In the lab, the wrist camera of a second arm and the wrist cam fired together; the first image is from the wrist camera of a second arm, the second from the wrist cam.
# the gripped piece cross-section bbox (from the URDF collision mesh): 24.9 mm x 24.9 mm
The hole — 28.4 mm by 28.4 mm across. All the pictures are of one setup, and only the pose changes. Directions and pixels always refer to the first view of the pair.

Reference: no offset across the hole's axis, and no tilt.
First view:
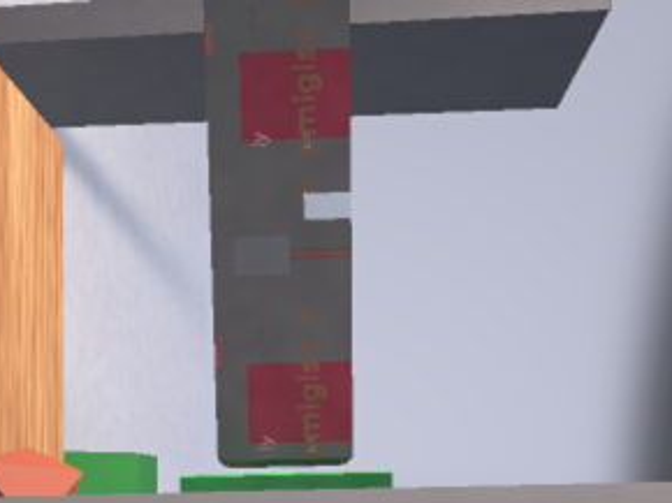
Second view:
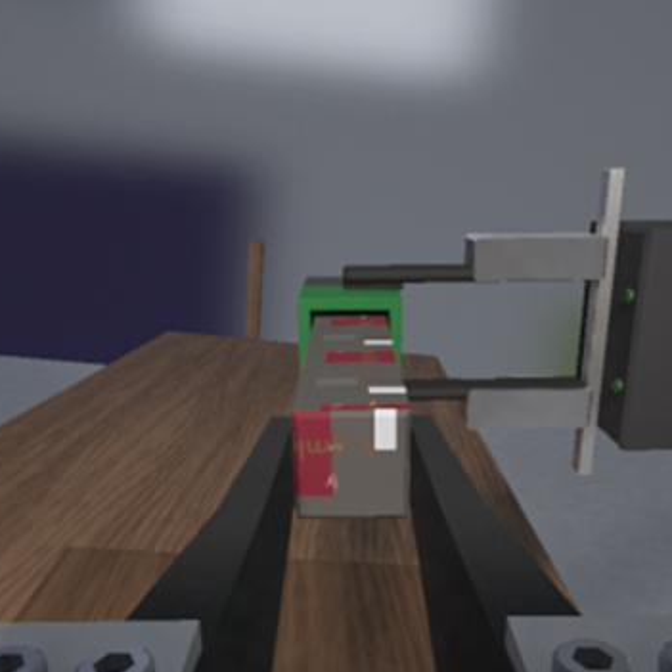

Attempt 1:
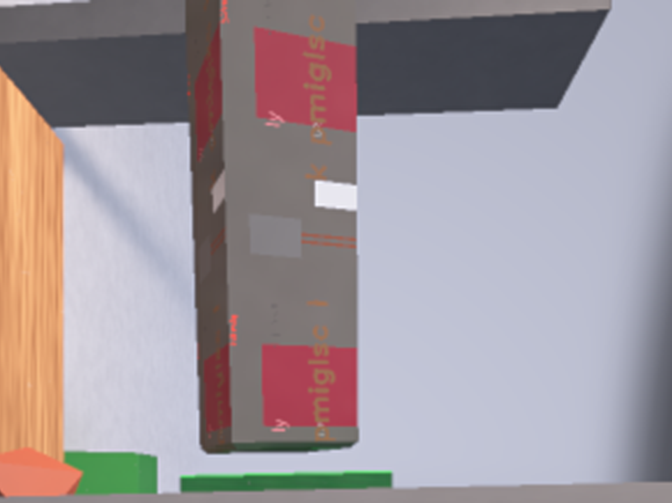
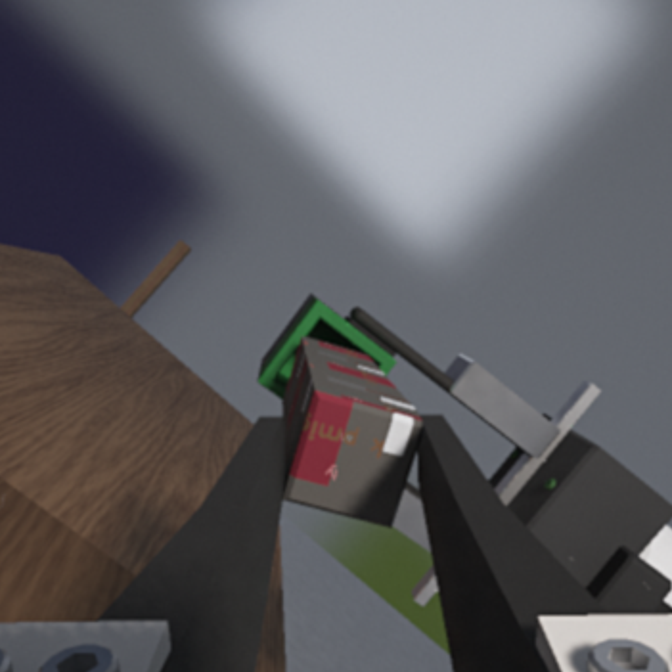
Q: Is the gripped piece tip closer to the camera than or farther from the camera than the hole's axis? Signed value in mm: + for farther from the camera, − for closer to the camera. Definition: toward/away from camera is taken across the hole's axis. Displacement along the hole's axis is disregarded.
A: 0.1
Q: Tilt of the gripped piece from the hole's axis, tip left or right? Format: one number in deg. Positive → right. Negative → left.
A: 0
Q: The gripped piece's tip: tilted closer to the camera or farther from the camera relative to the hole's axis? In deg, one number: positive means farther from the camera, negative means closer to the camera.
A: 0
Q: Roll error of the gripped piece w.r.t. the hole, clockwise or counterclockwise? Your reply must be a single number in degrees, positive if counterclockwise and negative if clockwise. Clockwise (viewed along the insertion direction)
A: 20
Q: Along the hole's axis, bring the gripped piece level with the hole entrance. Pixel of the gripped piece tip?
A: [275, 473]
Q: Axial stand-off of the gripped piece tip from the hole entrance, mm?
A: 4.4 mm
